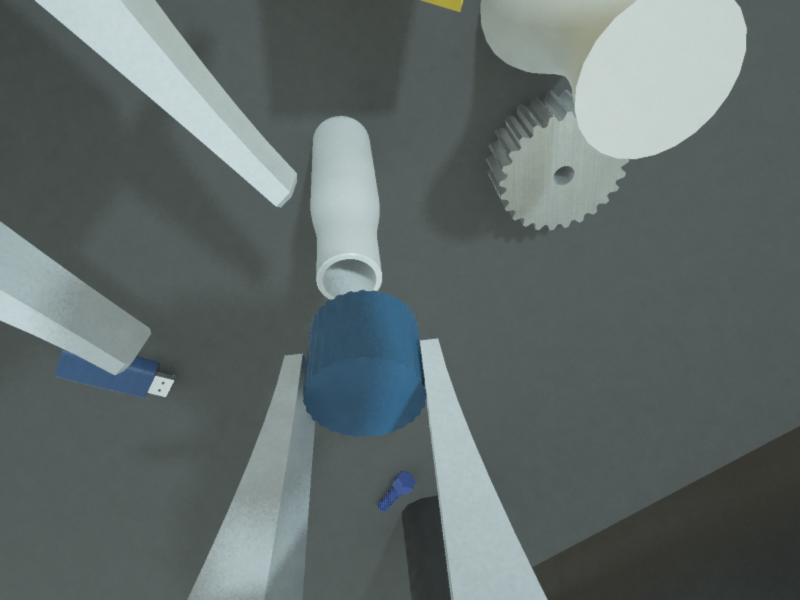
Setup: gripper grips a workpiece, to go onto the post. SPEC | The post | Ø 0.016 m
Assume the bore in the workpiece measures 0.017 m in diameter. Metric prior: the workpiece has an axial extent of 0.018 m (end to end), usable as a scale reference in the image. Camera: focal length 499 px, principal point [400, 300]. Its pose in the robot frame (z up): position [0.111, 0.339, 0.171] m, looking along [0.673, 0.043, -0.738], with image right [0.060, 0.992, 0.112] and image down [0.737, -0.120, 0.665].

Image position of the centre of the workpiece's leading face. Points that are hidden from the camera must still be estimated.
[364, 331]
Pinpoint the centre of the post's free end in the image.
[349, 280]
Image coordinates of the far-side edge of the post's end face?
[351, 304]
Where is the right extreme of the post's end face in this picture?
[382, 278]
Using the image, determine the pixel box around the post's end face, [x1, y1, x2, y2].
[316, 254, 382, 304]
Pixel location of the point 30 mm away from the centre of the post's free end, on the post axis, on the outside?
[355, 376]
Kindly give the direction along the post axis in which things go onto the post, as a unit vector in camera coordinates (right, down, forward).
[-0.11, -0.66, 0.74]
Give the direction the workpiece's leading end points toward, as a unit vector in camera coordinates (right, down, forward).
[-0.06, -0.63, 0.77]
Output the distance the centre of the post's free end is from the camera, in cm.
12.3 cm
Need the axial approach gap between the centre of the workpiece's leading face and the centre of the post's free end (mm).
20.6
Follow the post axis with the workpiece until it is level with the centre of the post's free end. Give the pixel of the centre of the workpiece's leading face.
[359, 270]
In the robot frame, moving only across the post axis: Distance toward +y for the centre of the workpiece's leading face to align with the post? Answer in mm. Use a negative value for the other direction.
-2.8
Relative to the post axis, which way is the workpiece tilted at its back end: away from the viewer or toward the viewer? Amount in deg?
3 deg toward
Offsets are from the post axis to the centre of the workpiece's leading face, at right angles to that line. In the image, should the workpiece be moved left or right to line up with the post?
Left
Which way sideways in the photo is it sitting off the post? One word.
right
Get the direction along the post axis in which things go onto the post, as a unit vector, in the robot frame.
[0.00, 0.00, -1.00]
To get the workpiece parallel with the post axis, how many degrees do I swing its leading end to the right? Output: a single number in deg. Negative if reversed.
-3
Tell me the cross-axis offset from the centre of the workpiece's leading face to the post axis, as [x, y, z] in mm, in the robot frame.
[2.6, -2.8, 0.0]
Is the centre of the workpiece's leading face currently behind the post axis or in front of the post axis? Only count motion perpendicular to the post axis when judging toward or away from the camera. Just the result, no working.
in front
